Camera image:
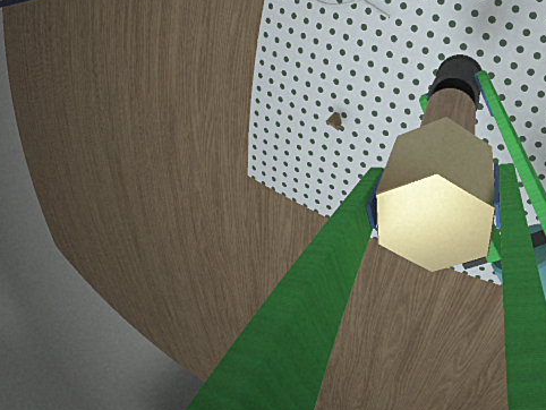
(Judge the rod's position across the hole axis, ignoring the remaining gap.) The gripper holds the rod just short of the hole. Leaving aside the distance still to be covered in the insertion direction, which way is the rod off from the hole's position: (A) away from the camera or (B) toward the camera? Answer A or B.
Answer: B

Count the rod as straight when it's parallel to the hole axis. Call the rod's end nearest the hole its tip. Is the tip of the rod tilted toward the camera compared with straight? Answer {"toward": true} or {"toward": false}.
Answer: {"toward": true}

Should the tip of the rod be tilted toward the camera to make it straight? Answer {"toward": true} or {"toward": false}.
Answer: {"toward": false}

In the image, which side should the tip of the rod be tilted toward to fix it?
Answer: Right
